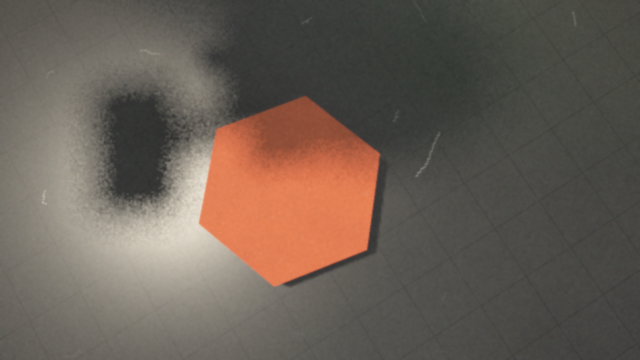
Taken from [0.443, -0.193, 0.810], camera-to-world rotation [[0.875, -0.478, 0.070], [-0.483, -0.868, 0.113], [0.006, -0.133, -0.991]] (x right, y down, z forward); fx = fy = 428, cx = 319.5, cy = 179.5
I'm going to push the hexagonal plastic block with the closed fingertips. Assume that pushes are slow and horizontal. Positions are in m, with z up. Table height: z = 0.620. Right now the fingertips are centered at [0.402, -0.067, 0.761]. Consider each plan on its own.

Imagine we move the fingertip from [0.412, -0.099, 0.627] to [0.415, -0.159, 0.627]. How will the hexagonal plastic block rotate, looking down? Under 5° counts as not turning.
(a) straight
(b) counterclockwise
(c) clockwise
b

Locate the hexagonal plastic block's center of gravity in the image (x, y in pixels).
[291, 190]

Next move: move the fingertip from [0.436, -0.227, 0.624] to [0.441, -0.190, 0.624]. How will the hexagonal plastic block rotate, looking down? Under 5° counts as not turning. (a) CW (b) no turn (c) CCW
b

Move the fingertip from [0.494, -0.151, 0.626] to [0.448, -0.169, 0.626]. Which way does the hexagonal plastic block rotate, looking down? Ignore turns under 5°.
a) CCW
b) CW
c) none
c

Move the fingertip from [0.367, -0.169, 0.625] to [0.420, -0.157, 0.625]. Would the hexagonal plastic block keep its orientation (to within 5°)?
No

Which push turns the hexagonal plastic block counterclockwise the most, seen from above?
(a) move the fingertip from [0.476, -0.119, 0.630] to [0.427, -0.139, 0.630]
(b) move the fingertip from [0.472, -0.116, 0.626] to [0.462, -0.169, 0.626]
(a)

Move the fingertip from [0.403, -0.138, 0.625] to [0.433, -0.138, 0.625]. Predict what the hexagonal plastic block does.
It slides, and turns clockwise by about 15° (seen from above).

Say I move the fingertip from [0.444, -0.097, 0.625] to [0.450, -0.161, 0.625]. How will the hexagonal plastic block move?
It slides, and turns clockwise by about 15° (seen from above).
